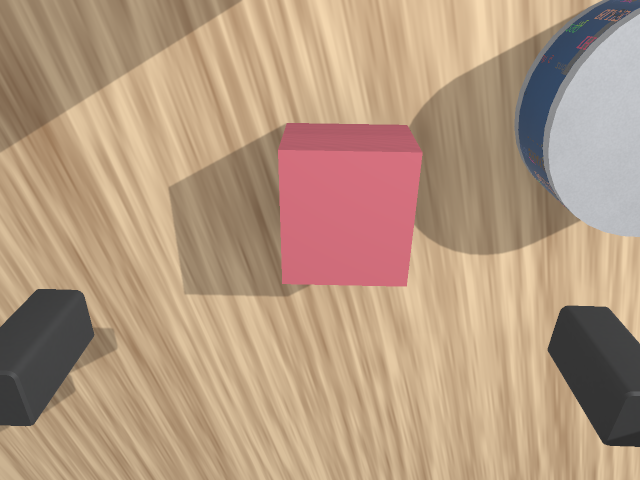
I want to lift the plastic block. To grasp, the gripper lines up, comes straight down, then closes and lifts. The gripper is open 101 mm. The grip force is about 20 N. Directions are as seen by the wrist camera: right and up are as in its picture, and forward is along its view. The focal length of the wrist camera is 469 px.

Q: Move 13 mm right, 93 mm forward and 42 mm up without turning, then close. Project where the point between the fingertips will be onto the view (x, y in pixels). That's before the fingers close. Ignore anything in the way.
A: (350, 182)

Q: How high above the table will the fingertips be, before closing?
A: 14 mm

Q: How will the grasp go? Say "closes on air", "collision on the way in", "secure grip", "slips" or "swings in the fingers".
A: secure grip

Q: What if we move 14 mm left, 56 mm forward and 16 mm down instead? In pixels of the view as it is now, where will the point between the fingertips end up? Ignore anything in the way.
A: (278, 340)
